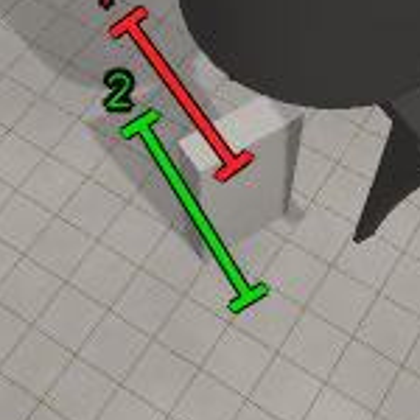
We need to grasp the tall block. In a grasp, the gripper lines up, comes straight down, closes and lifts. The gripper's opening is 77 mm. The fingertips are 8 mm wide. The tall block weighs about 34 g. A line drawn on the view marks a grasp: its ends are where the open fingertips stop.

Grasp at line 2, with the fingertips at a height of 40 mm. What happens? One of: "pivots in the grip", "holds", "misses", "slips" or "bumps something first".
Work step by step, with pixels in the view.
Open fingertips: [140, 123] and [248, 298]
Way in: clear.
The fingers overlap it by 33 mm from their tips.
Width at the pads: 12 mm
Once gripped, the pads press on it head-on.
Weight: about 34 g
Center of mass: [239, 181], 19 mm horizontally from the middle of where it's gripped
The pads can hold that.
Answer: holds
